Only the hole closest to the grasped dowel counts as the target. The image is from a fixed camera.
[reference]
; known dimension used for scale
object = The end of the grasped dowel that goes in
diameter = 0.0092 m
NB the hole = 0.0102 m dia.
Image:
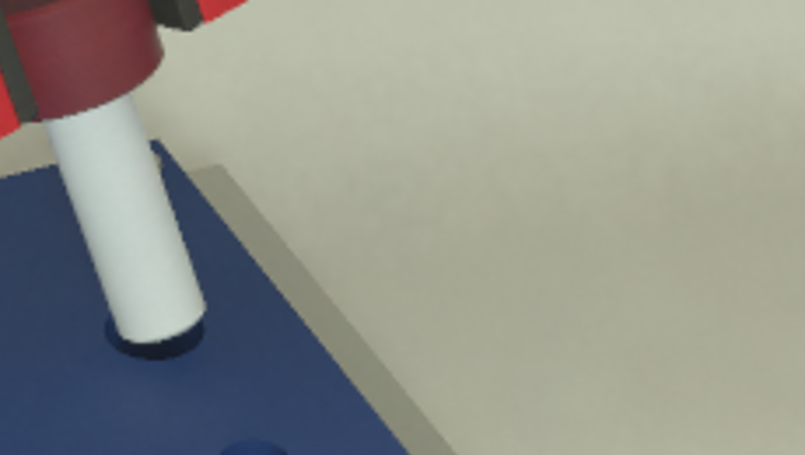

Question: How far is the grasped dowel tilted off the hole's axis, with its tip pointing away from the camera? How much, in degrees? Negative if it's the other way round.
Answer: -13

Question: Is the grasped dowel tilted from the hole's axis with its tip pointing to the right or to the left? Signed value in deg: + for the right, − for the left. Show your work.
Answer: Tip at (163, 323)
30 mm back along its center line: (67, 51)
If it were straight, that would be at (161, 70)
The difference has a component of 94.6 px to the left
At about 10.45 px/mm, that's 94.6 / 10.45 = 9.1 mm
Its back end leans asin(9.1 / 30) = 18° that way, so its tip points to the right
Answer: +18

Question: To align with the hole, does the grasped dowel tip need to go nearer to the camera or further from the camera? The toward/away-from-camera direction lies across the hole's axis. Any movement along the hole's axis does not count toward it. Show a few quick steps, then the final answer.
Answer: Tip at (163, 323), hole at (154, 329)
Gap along the axis ≈ 1.6 mm
Pushed straight in, it lands at (163, 336)
Its miss has a component of 6.3 px nearer to the camera
Scale that way ≈ 5.98 px/mm
Offset = 6.3 / 5.98 = 1.1 mm
Answer: Further
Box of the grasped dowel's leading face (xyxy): [126, 303, 201, 342]
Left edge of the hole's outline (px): (104, 329)
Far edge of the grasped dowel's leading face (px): (166, 306)
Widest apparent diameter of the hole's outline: 100 px
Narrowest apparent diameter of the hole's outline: 60 px
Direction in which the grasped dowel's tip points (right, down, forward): [0.25, 0.81, 0.53]
